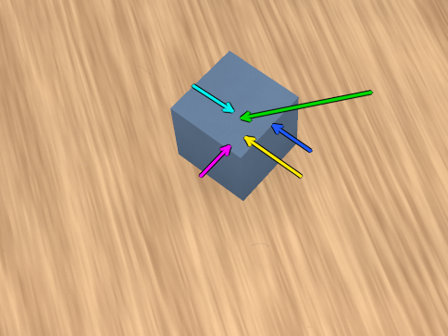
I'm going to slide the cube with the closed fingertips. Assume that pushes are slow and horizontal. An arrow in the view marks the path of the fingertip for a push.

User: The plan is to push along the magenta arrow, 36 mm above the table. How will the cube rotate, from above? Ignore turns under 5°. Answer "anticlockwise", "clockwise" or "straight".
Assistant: anticlockwise
